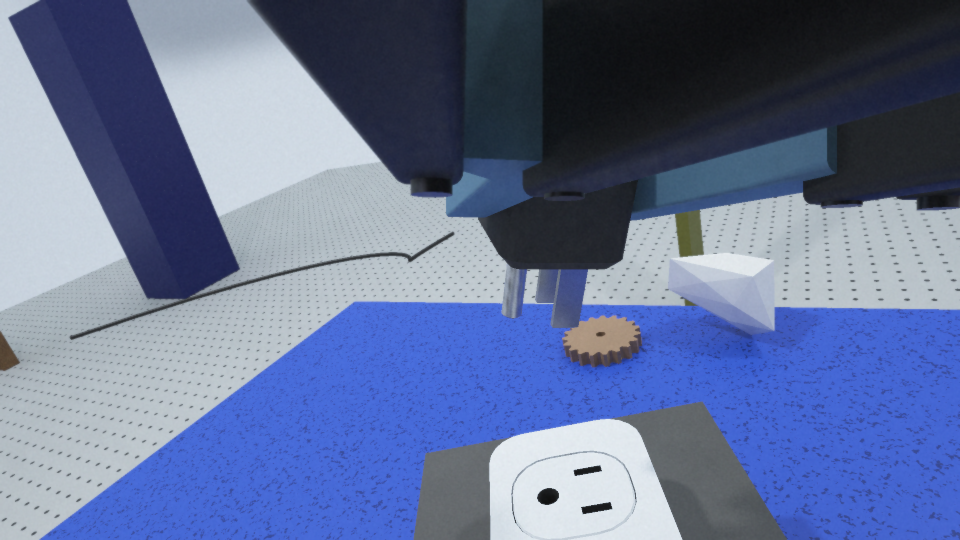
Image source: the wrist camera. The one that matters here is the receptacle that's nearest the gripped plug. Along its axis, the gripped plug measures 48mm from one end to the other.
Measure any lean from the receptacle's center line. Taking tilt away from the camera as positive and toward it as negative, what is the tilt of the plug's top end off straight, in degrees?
-1.5°

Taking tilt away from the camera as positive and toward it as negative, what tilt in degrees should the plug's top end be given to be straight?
+1.5°

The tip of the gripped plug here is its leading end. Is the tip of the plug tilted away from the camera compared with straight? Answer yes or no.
yes

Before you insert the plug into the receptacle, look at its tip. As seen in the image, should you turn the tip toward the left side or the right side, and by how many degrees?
The right side, 17.9 degrees

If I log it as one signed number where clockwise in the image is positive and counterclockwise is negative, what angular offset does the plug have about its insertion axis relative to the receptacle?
-11.2°

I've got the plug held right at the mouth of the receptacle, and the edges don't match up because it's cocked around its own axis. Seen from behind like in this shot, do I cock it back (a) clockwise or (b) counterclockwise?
a

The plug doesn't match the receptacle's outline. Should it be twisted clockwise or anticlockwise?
clockwise

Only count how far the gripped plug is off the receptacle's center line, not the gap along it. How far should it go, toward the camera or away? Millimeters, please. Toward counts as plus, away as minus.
+11.5 mm

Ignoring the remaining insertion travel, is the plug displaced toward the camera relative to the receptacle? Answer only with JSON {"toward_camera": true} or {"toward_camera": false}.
{"toward_camera": false}

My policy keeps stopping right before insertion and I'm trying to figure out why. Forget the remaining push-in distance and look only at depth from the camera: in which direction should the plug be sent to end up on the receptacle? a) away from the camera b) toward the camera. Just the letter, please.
b
